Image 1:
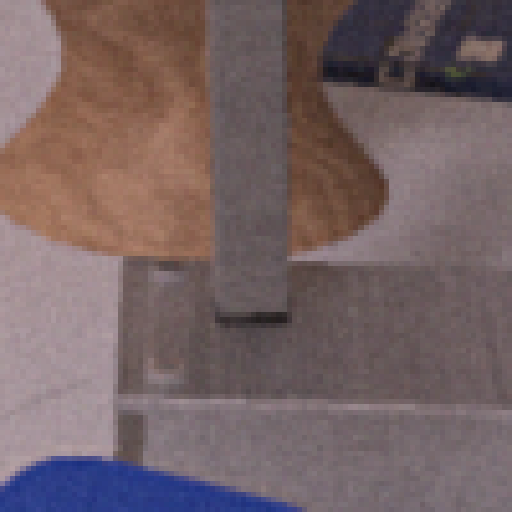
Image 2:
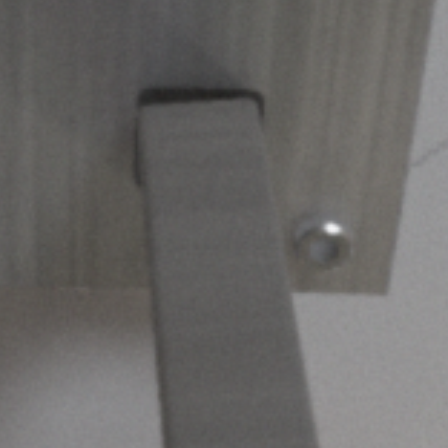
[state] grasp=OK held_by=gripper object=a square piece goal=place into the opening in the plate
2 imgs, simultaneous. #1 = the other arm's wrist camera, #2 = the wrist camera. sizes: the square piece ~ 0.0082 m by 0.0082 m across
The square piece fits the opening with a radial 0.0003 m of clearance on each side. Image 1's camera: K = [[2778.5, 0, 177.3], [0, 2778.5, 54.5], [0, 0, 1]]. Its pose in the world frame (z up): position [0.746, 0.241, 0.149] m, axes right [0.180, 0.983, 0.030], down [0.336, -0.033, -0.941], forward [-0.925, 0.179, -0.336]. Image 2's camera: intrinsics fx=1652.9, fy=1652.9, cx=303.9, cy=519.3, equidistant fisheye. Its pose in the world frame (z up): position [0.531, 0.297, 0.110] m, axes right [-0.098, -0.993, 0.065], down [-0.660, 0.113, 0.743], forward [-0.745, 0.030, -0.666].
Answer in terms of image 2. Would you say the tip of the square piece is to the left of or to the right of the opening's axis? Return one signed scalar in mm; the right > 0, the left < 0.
0
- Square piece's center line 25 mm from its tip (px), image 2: [231, 401]
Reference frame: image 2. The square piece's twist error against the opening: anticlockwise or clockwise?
The twist error is anticlockwise.
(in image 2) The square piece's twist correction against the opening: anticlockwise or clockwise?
The twist correction is clockwise.
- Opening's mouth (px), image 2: [198, 140]
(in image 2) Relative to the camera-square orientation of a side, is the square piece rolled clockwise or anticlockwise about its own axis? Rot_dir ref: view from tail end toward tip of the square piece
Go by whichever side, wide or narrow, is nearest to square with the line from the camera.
Clockwise
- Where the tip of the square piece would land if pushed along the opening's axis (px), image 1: [251, 308]
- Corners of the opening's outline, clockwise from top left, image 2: [136, 86], [265, 90], [256, 192], [133, 189]
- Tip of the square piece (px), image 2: [198, 151]
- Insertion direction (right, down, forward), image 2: [-0.06, -0.74, 0.67]
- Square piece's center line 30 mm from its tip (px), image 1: [246, 48]
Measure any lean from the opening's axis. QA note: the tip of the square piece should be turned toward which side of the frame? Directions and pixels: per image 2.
Right
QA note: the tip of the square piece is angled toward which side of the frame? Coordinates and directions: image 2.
Left
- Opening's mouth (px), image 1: [251, 308]
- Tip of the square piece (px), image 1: [251, 297]
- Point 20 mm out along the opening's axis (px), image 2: [203, 331]
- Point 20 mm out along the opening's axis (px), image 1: [258, 144]
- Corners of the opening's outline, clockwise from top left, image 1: [212, 291], [288, 293], [290, 326], [213, 323]
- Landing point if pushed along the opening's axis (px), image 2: [198, 140]
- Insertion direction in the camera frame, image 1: [-0.03, 0.94, 0.34]
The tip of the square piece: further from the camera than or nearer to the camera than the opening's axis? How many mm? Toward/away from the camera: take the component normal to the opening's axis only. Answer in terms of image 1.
0 mm
